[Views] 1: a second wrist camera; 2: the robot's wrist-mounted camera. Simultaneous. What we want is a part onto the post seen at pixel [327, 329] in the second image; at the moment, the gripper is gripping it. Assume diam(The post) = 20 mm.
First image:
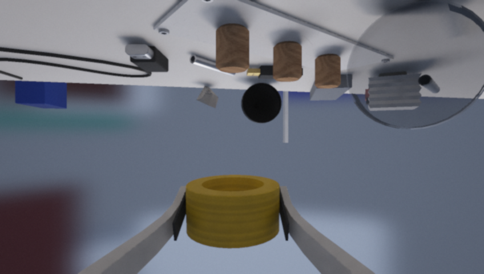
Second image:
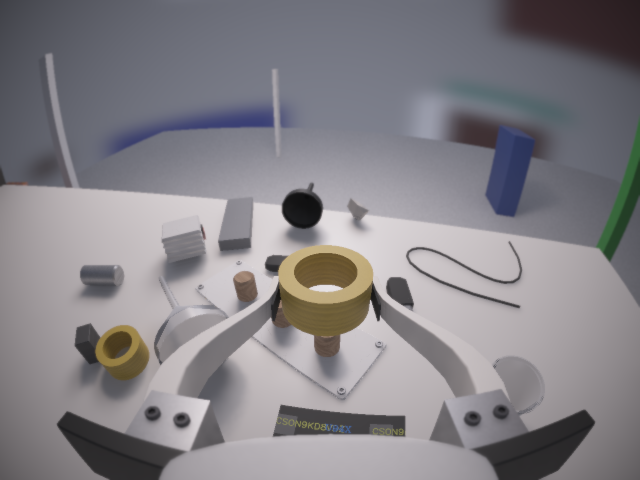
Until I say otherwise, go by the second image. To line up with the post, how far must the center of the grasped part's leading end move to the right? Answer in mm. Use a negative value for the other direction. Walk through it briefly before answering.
Leading end at [325, 303], post at [327, 329]
Gap along the axis ≈ 61.3 mm
Pushed straight on, it lands at [325, 367]
Its miss has a component of 1.5 px to the left
Scale that way ≈ 1.46 px/mm
Offset = 1.5 / 1.46 = 1.0 mm
So: 1.0
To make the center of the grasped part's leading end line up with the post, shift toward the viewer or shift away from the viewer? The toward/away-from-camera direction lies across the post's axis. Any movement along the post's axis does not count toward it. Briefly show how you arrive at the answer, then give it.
The second image: leading end at [325, 303], post at [327, 329]
The first image: leading end at [232, 183], post at [232, 70]
Let g be the gap along the axis, d the offset away from the second image's camera, and s the offset to the right in the second image
s ≈ -1.0 mm
In the second image it looks 13.0 mm out along the axis: 0.63 g + 0.78 d = 13.0
In the first image it looks 52.2 mm out along the axis: 0.97 g + 0.23 d + 0.01 s = 52.2
Solving: g = 61.7 mm, d = -33.2 mm
So: away
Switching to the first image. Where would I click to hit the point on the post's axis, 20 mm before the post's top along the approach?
[232, 103]
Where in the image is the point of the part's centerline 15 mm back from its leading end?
[233, 214]
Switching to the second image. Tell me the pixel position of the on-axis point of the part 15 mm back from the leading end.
[325, 280]
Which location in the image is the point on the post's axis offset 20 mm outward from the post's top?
[327, 310]
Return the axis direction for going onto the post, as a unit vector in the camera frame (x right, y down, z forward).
[0.00, 0.84, 0.54]
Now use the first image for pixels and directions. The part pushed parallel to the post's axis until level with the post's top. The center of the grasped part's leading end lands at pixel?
[232, 53]
